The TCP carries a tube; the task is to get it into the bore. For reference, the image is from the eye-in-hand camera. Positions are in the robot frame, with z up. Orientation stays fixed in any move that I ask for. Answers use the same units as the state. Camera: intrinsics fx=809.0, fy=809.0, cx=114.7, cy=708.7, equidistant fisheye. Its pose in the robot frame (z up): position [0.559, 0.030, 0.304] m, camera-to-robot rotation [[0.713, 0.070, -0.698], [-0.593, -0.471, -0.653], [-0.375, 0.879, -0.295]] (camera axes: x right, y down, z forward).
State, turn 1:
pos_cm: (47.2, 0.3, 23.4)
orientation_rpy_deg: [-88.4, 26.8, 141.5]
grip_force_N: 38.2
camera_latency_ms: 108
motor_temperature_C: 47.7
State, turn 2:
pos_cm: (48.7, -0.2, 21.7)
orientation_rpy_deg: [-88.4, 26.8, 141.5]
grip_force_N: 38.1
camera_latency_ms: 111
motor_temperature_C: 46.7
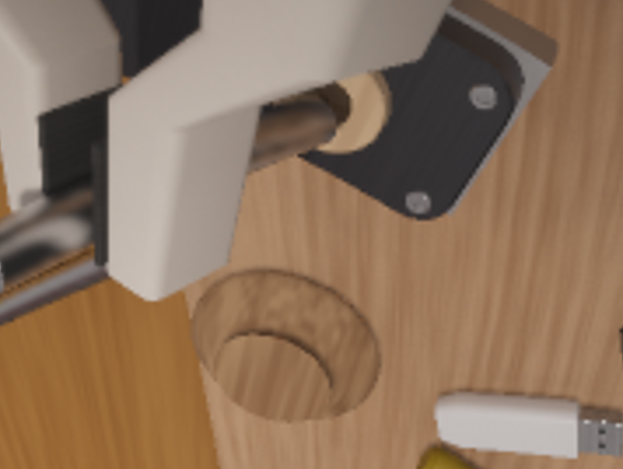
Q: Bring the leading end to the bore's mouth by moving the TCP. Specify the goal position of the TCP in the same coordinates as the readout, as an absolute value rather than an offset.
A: (48.7, -0.2, 20.9)
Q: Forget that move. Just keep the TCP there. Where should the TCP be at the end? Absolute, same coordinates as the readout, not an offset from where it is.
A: (48.7, -0.2, 21.7)
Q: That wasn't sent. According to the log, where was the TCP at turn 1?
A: (47.2, 0.3, 23.4)
